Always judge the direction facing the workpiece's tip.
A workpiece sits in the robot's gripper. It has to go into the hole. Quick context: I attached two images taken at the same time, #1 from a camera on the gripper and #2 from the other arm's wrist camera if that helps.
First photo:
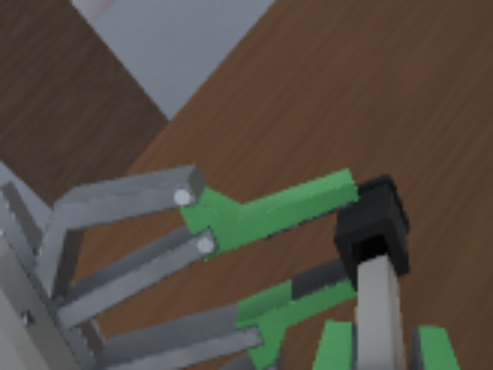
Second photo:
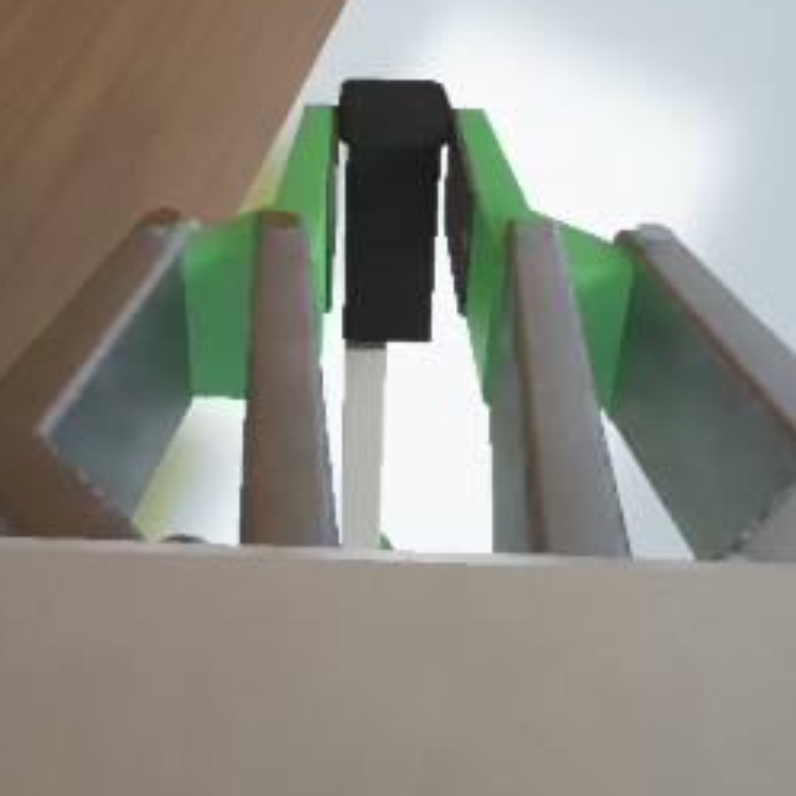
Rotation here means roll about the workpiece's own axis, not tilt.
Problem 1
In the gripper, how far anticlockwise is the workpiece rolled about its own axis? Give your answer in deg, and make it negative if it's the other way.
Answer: -25
